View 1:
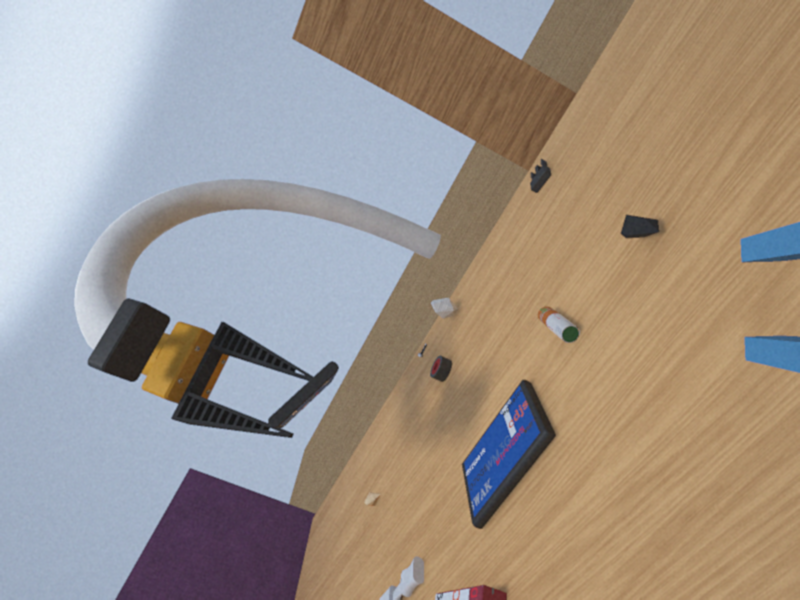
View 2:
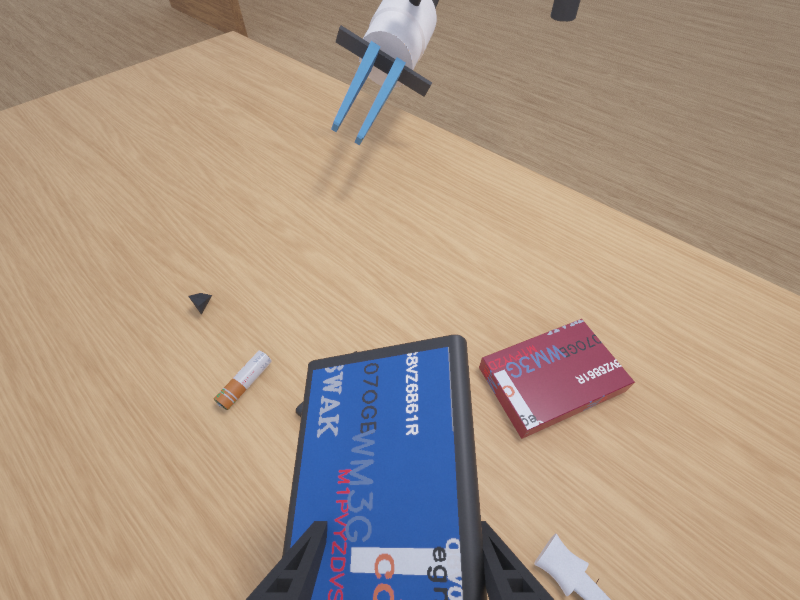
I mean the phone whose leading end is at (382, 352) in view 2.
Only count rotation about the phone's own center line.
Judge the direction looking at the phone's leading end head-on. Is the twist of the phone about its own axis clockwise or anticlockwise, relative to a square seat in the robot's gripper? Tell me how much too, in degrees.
25 deg clockwise

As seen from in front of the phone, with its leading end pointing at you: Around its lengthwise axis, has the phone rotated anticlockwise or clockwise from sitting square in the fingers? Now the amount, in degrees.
25 deg clockwise

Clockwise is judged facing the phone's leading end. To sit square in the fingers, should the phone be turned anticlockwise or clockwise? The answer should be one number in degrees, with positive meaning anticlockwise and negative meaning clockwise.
+25
